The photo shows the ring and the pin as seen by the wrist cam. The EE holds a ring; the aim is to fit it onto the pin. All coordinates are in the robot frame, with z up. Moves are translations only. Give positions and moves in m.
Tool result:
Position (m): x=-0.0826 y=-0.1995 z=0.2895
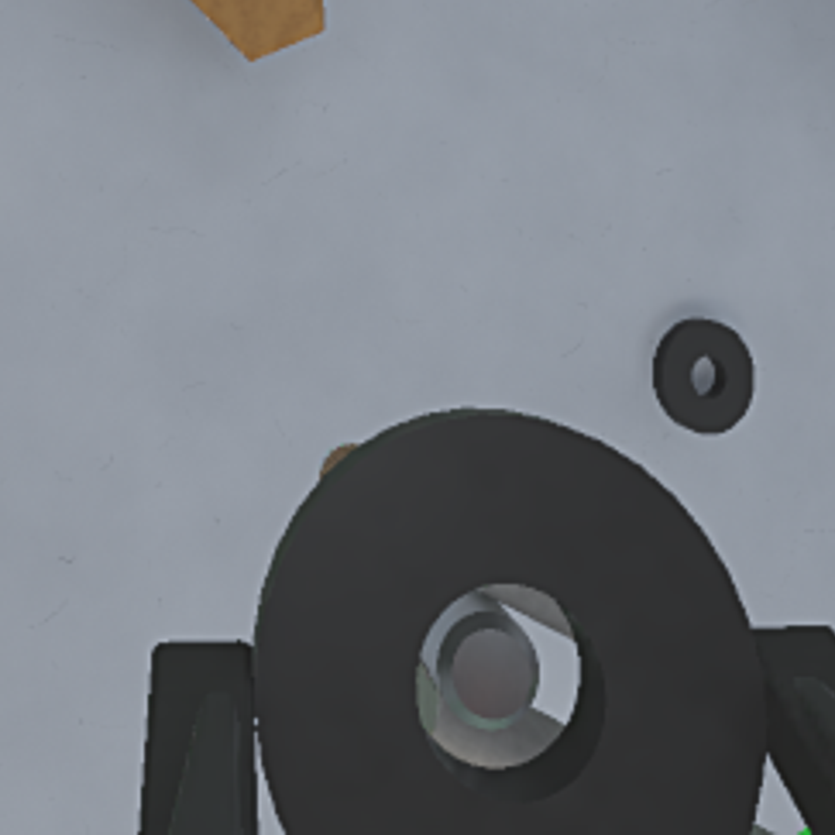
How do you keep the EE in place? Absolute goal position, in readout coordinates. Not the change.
x=-0.0826 y=-0.1995 z=0.2895
